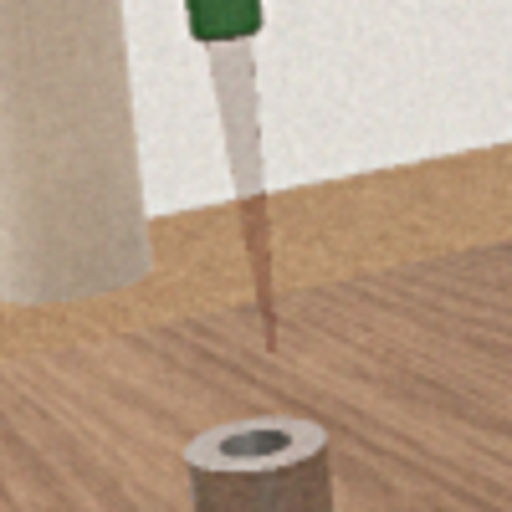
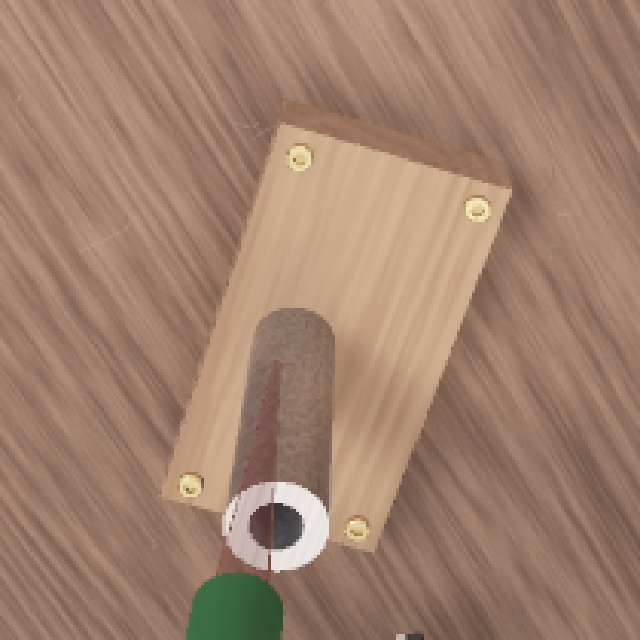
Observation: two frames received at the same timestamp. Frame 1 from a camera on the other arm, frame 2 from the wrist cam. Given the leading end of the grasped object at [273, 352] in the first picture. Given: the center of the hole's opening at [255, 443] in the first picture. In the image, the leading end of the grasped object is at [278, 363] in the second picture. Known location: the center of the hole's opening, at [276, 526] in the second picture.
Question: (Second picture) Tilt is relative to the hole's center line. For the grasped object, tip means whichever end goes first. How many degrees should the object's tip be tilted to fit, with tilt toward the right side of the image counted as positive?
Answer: -2°
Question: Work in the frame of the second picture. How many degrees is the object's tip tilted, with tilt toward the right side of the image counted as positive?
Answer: 2°
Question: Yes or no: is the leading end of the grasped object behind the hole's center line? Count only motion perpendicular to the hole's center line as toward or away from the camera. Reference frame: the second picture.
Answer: No
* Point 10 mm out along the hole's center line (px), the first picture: [246, 362]
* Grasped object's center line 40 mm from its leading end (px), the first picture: [232, 70]
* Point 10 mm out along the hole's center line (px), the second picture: [271, 577]
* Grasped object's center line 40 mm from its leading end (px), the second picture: [244, 572]
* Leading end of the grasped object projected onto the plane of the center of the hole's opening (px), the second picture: [278, 358]
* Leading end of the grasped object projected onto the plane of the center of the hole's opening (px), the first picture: [274, 361]
